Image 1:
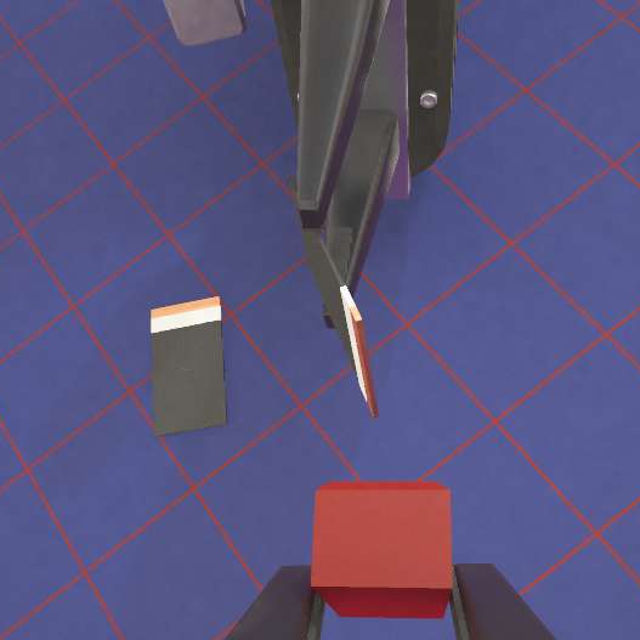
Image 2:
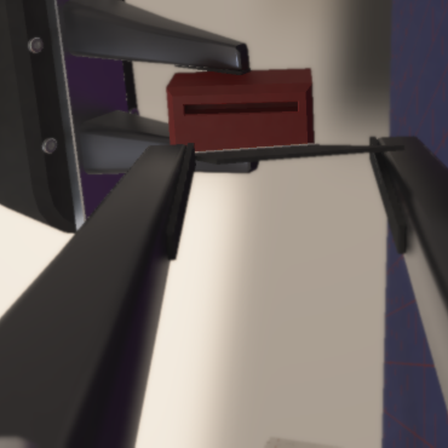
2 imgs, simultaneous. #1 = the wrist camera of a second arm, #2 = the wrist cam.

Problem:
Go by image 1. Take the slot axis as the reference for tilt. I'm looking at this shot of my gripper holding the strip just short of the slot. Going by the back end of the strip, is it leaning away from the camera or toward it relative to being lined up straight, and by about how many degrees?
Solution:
Away from the camera, 18.5°
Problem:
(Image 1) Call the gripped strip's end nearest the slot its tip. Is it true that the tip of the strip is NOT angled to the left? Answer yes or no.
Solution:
yes
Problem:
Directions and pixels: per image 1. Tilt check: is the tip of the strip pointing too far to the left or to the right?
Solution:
right
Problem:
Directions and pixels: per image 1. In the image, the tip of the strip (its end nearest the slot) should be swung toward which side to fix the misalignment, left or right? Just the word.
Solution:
left
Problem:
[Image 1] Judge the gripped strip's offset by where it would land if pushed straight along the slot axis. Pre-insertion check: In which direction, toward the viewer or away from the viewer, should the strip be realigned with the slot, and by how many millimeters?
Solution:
Toward the viewer, 2.8 mm
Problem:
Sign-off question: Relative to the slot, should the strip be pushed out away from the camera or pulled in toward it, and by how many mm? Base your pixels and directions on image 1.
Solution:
In toward the camera, 2.8 mm
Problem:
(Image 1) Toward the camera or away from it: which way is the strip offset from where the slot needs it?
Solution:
Away
